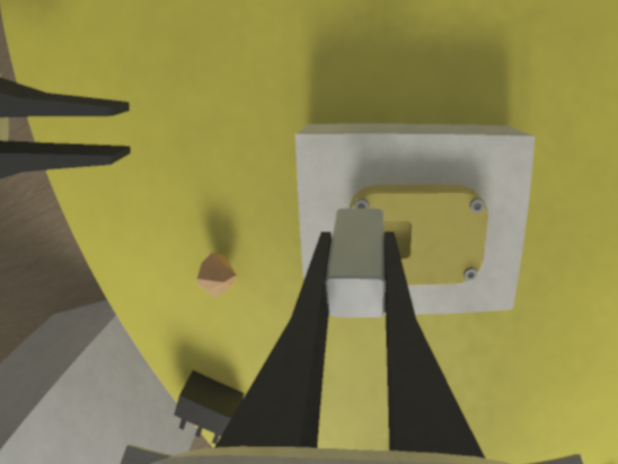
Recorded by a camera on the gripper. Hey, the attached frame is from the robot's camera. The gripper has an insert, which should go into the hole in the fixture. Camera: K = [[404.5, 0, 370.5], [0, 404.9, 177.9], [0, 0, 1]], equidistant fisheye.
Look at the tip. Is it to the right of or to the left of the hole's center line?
left
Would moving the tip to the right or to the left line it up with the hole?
right
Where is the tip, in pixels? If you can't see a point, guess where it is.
(360, 227)
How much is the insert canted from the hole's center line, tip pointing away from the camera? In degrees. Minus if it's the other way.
-12
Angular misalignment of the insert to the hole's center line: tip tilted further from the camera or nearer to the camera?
nearer
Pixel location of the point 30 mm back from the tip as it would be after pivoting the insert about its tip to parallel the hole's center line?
(357, 268)
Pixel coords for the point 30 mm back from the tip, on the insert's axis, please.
(356, 287)
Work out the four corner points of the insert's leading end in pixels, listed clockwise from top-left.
(337, 208), (382, 209), (381, 244), (339, 244)
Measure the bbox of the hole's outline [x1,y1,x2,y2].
[370, 221, 412, 259]
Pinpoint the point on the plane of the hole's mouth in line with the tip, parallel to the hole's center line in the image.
(361, 211)
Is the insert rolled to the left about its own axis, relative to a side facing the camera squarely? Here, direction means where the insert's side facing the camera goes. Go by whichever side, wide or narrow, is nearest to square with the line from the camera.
yes
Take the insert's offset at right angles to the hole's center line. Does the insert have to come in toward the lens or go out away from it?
out
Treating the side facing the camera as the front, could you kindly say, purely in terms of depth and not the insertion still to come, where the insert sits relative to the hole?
In front of it
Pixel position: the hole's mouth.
(390, 240)
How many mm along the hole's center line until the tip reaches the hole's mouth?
16 mm
